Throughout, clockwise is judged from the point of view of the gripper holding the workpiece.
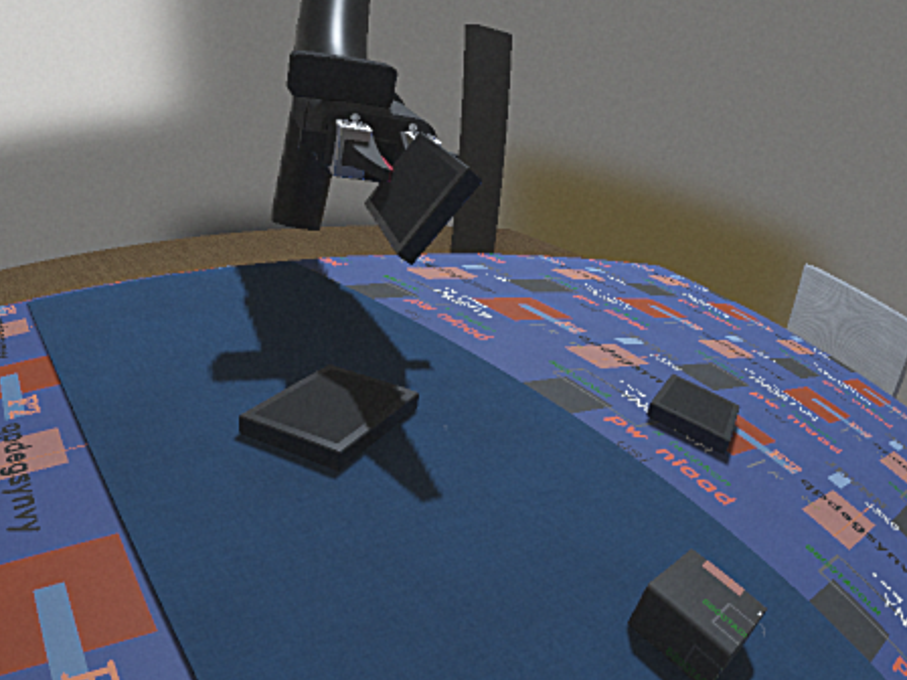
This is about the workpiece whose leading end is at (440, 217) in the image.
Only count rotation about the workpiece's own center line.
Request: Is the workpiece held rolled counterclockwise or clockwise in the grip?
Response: counterclockwise
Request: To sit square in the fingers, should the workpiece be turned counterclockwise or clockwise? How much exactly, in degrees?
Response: 25.8° clockwise
